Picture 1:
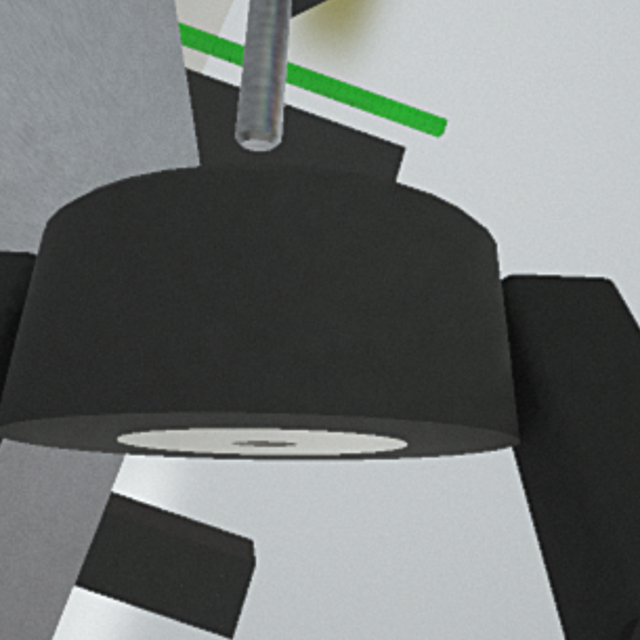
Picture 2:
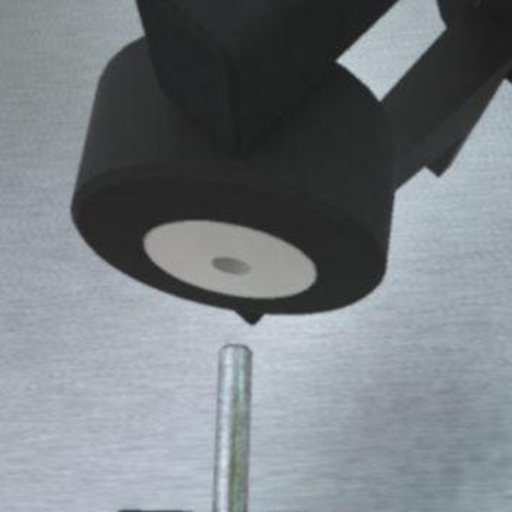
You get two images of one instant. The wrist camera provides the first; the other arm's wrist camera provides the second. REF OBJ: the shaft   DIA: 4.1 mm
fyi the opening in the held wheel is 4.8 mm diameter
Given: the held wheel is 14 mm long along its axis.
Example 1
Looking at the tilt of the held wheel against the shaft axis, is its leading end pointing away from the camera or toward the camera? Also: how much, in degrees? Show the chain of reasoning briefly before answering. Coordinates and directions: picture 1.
If it were straight, the held wheel would be seen about 79° from end-on
It's seen about 72° from end-on
Its rear end leans 79 - 72 = 7° toward the camera, so its leading end points away from the camera
Answer: 7 degrees away
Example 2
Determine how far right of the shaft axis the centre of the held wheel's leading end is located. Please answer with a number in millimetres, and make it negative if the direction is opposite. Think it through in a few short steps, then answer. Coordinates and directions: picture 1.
Leading end at (275, 254), shaft at (257, 145)
Gap along the axis ≈ 9.2 mm
Pushed straight on, it lands at (283, 149)
Its miss has a component of 25.9 px right
Scale that way ≈ 11.37 px/mm
Offset = 25.9 / 11.37 = 2.3 mm
Answer: 2.3
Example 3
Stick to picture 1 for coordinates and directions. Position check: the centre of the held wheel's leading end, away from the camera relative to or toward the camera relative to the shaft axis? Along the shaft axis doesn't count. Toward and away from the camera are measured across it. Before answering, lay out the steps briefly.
Picture 1: leading end at (275, 254), shaft at (257, 145)
Picture 2: leading end at (231, 266), shaft at (236, 346)
Let g be the gap along the axis, d the offset away from picture 1's camera, and s the offset to the right in picture 1
s ≈ 2.3 mm
In picture 1 it looks 8.9 mm out along the axis: 0.94 g + 0.34 d - 0.01 s = 8.9
In picture 2 it looks -0.9 mm across the axis (right is positive): -0.99 d - 0.13 s = -0.9
Solving: g = 9.3 mm, d = 0.6 mm
Answer: Away
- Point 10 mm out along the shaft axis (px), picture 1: (247, 260)
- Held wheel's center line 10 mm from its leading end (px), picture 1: (268, 383)
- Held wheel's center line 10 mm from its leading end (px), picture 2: (244, 189)
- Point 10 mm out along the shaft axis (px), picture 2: (238, 268)
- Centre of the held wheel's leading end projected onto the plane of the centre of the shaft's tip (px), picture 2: (228, 341)
